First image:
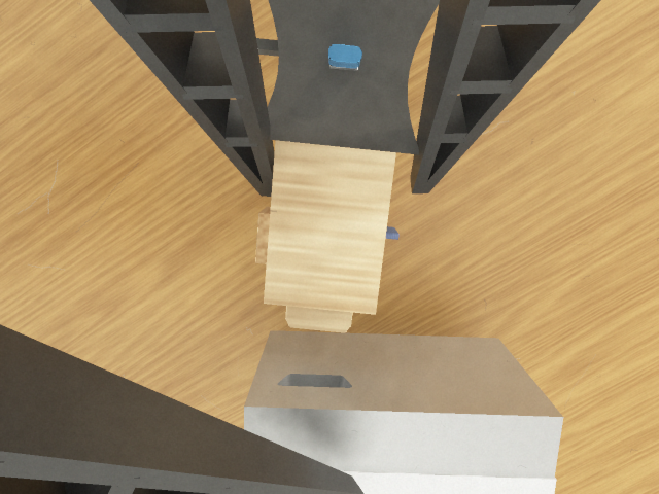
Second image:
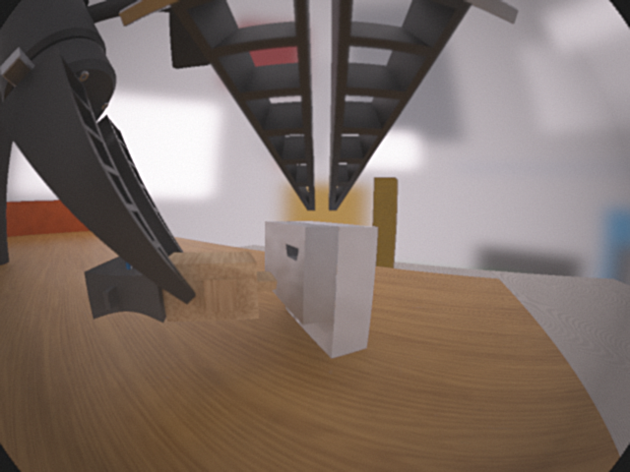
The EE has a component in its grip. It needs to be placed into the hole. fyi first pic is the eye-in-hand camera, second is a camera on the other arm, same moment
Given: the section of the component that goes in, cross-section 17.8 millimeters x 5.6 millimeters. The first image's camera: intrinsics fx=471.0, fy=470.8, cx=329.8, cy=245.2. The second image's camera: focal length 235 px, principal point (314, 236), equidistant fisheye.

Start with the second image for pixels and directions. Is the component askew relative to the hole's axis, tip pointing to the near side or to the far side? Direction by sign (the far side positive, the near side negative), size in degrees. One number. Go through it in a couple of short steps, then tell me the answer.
If it were straight, the component would be seen about 75° from end-on
It's seen about 79° from end-on
Its back end leans 79 - 75 = 4° to the far side, so its tip points to the near side
=> -4
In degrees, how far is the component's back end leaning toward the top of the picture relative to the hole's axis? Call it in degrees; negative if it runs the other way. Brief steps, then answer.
Tip at (273, 280)
50 mm back along its center line: (167, 284)
If it were straight, that would be at (165, 285)
The difference has a component of 0.8 px toward the top of the picture
At about 2.26 px/mm, that's 0.8 / 2.26 = 0.4 mm
Its back end leans asin(0.4 / 50) = 0° that way
=> 0
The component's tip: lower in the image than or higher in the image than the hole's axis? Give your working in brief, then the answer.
Tip at (273, 280), hole at (291, 252)
Gap along the axis ≈ 8.8 mm
Pushed straight in, it lands at (291, 279)
Its miss has a component of 27.1 px toward the bottom of the picture
Scale that way ≈ 2.1 px/mm
Offset = 27.1 / 2.1 = 12.9 mm
=> lower
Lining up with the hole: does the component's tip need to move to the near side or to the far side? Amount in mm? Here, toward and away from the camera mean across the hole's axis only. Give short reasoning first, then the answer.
The second image: tip at (273, 280), hole at (291, 252)
The first image: tip at (317, 327), hole at (315, 380)
Let g be the gap along the axis, d the offset away from the second image's camera, and s the offset downward in the second image
s ≈ 12.9 mm
In the second image it looks 9.0 mm out along the axis: 0.94 g + 0.34 d - 0.02 s = 9.0
In the first image it looks 0.4 mm across the axis (right is positive): 0.98 d - 0.2 s = 0.4
Solving: g = 8.7 mm, d = 3.0 mm
=> near side, 3.0 mm
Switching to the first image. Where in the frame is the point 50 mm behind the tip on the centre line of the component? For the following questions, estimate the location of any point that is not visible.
(336, 141)
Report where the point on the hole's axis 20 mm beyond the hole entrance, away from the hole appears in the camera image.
(317, 304)
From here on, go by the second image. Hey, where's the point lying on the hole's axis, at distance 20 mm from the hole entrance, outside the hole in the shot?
(249, 253)
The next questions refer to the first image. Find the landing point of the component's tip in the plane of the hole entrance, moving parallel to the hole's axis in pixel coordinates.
(317, 356)
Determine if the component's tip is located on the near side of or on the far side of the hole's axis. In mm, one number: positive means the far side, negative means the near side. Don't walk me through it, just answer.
13.3
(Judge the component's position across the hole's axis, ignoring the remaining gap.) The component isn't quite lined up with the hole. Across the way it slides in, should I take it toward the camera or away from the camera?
toward
